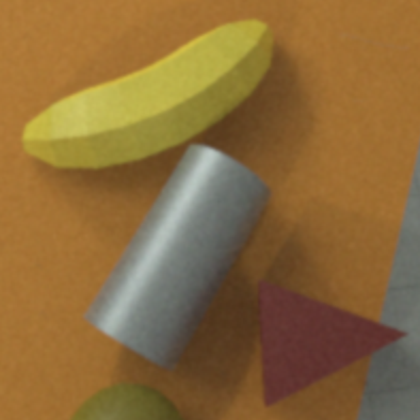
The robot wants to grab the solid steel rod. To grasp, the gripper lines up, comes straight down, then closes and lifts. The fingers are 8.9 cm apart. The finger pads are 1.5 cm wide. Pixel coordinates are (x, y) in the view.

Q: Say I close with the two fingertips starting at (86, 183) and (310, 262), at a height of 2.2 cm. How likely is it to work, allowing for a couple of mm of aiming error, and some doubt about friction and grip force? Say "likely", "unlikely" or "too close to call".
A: too close to call
